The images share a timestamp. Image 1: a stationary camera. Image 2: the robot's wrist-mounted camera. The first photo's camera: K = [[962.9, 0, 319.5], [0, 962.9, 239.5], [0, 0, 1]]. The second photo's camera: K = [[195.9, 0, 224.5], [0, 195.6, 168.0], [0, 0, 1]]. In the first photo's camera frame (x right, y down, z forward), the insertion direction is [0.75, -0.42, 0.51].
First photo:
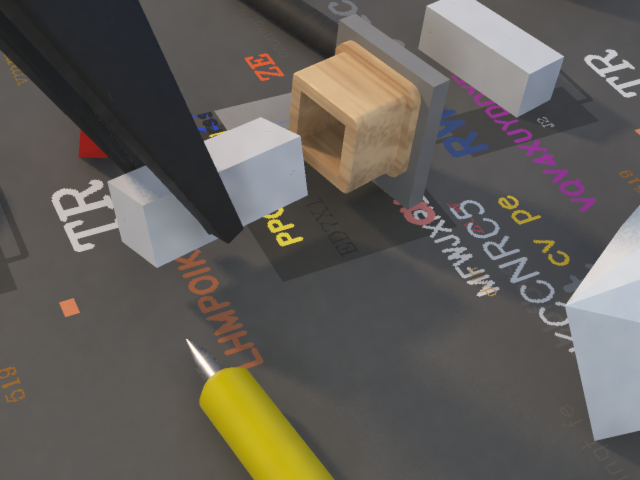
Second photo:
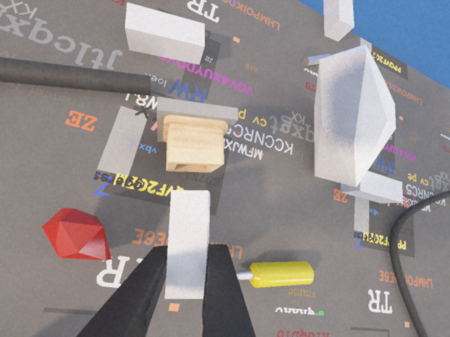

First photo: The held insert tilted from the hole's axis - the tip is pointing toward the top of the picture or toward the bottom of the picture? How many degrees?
1° down
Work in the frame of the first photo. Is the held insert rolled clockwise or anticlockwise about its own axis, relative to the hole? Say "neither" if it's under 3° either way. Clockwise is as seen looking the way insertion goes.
Anticlockwise
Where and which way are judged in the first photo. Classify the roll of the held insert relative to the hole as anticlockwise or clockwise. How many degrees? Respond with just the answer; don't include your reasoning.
17° anticlockwise
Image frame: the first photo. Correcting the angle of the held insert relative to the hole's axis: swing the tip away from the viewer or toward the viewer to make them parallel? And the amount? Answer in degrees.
1° away
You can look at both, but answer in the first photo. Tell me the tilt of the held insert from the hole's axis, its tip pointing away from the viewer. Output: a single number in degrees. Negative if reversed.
-1
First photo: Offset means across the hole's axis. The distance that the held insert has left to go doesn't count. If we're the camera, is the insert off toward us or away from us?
away from us
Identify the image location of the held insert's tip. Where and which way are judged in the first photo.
(284, 155)
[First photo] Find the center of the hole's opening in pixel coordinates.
(319, 134)
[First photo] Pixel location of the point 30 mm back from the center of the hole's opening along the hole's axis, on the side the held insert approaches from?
(216, 183)
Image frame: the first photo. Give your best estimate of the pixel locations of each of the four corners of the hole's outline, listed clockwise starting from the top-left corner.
(301, 90), (345, 125), (338, 177), (296, 142)
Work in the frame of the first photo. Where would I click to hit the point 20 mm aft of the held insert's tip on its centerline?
(212, 188)
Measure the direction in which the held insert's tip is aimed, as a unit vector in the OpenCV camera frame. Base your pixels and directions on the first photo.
[0.77, -0.40, 0.49]
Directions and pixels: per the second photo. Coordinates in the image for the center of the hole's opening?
(193, 167)
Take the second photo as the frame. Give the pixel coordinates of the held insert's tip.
(192, 191)
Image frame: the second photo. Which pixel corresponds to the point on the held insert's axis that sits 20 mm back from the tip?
(190, 238)
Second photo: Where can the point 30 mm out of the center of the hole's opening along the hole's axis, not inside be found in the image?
(192, 237)
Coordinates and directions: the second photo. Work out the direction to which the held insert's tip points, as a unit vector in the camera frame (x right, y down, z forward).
[0.01, -0.98, 0.19]
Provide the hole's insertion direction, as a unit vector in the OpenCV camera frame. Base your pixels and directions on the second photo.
[-0.02, -0.98, 0.18]
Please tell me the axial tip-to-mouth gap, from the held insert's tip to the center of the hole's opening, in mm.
10.6
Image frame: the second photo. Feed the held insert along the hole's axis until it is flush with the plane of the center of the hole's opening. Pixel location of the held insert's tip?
(192, 168)
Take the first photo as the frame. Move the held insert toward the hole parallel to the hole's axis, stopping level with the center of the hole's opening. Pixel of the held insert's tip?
(318, 139)
